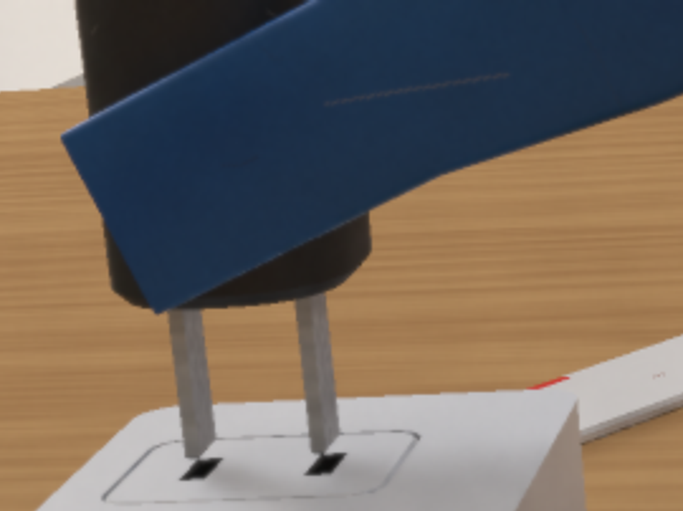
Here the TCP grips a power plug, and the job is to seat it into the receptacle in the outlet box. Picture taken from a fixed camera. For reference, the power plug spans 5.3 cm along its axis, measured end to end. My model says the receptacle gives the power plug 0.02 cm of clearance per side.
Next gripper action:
It's lined up and straight, so push it straight in.
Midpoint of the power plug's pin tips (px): (263, 449)
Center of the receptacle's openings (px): (263, 466)
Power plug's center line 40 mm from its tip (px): (216, 39)
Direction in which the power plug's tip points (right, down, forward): [0.11, 0.95, 0.30]
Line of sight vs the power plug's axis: 75 deg
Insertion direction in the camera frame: [0.11, 0.95, 0.31]
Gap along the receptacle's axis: 2 mm
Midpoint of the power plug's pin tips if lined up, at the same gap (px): (261, 449)
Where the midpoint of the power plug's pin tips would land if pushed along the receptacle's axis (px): (265, 466)
